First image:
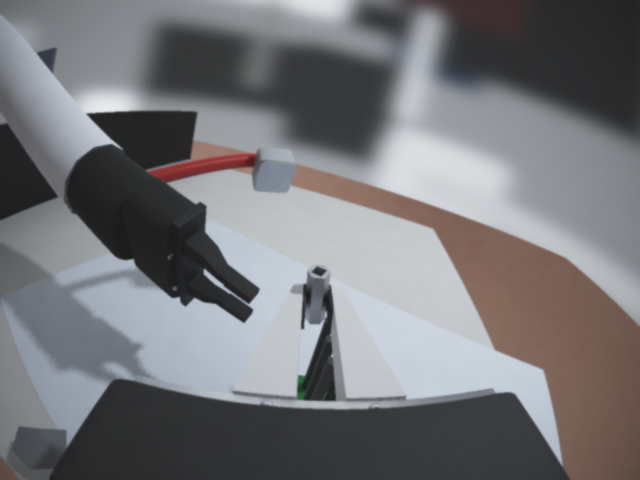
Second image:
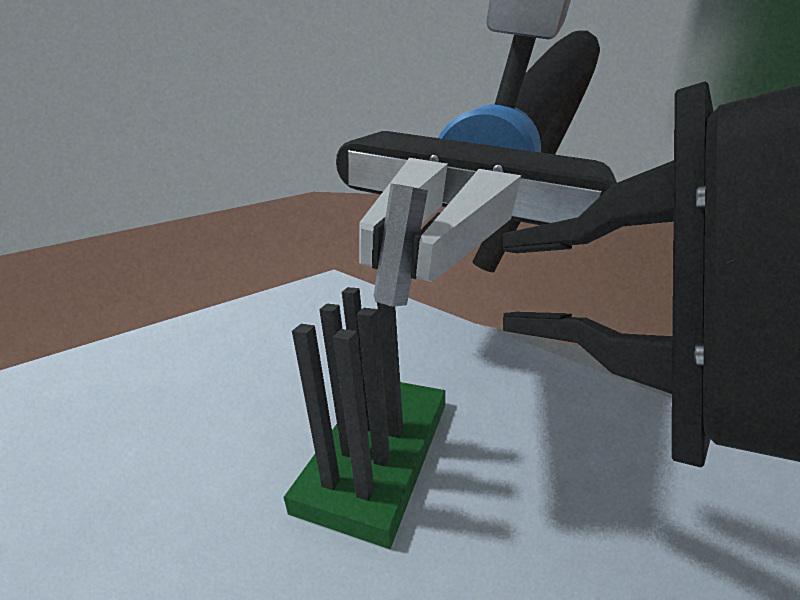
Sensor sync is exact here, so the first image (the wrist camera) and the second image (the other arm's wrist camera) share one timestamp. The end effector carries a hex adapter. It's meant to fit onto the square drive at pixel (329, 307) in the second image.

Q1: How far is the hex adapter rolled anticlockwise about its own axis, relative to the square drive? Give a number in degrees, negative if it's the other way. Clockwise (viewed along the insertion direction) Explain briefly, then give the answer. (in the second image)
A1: Across its bottom, its midline runs from (376, 302) to (402, 299)
Matched to the square drive, that would run from (383, 305) to (395, 296)
So it's rolled about 31° clockwise
Final answer: -31

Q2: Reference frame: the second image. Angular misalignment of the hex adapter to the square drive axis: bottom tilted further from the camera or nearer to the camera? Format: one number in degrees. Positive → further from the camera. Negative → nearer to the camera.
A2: -4

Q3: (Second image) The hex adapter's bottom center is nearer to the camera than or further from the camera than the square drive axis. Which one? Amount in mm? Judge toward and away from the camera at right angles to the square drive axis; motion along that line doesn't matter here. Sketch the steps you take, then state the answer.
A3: The second image: bottom at (389, 300), square drive at (329, 307)
The first image: bottom at (314, 318), square drive at (356, 342)
Let g be the gap along the axis, d the offset away from the second image's camera, and s the offset to the right in the second image
s ≈ 23.0 mm
In the second image it looks -0.7 mm out along the axis: 0.92 g + 0.4 d - 0.03 s = -0.7
In the first image it looks -30.9 mm across the axis (right is positive): 0.79 d - 0.61 s = -30.9
Solving: g = 9.3 mm, d = -21.4 mm
Final answer: Nearer, 21.4 mm

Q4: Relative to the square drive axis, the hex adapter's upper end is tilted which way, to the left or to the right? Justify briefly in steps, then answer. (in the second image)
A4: Bottom at (389, 300)
30 mm back along its center line: (404, 216)
If it were straight, that would be at (383, 216)
The difference has a component of 20.9 px to the right
At about 3.03 px/mm, that's 20.9 / 3.03 = 6.9 mm
Its upper end leans asin(6.9 / 30) = 13° that way, so its bottom points to the left
Final answer: Right

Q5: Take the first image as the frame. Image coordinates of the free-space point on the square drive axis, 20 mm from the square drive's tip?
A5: (366, 320)

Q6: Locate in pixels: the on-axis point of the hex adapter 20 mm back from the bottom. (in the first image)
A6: (316, 296)

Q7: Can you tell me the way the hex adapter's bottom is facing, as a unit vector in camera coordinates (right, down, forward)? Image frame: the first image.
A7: [-0.07, 0.83, 0.56]

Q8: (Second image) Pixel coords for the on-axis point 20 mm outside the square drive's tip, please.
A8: (322, 260)

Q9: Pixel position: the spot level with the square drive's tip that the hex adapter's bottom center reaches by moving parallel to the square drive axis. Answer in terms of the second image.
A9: (391, 323)

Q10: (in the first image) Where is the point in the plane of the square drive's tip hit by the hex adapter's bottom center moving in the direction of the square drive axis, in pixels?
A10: (311, 328)

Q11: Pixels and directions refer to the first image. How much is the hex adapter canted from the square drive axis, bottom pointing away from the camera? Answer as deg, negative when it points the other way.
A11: 12

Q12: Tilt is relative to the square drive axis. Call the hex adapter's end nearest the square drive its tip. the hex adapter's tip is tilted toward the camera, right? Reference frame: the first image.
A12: no
